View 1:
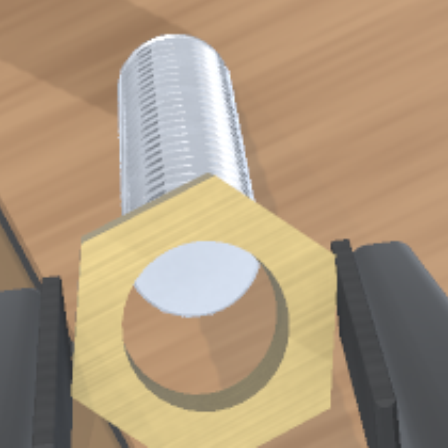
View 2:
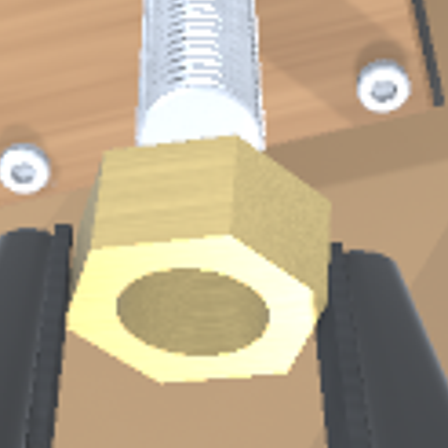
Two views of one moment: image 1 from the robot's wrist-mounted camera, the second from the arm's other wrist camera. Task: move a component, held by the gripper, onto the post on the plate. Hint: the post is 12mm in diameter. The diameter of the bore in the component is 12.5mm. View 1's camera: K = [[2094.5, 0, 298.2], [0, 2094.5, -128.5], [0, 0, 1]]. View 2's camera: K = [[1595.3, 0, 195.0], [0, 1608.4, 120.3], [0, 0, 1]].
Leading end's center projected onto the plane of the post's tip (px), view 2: (201, 144)
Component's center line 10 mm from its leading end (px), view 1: (205, 325)
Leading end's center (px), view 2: (202, 212)
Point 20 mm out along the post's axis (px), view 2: (200, 272)
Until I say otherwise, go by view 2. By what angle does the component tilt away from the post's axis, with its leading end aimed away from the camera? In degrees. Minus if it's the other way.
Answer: -20
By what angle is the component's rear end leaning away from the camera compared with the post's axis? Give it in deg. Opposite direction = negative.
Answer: 20
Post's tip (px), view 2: (200, 144)
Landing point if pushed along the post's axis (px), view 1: (191, 255)
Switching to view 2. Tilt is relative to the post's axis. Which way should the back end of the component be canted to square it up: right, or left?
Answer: It should be canted right.
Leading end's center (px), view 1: (198, 313)
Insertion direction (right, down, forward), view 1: [-0.09, -0.23, 0.97]
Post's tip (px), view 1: (193, 255)
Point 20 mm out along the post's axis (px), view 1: (205, 363)
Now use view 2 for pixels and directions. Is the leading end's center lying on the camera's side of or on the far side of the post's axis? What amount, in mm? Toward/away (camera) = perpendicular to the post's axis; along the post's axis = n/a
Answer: 0.0 mm
